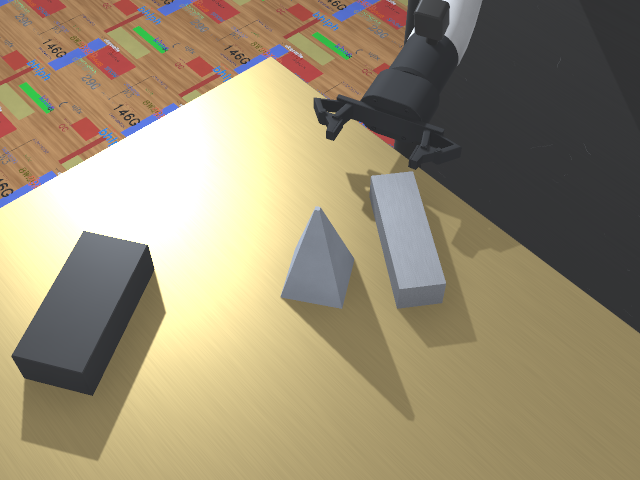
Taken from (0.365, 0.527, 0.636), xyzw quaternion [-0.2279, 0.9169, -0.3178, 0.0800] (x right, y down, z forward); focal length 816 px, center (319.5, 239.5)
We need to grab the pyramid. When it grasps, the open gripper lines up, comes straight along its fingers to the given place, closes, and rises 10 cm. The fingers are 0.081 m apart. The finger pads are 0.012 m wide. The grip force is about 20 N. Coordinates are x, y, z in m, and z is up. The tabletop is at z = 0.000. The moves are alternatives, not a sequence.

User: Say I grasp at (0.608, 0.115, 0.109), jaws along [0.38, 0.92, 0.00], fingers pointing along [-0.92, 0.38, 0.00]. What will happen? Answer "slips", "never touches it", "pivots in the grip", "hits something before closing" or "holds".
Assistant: never touches it

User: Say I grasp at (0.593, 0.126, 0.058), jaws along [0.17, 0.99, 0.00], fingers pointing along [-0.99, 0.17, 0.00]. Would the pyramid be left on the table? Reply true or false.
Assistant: true
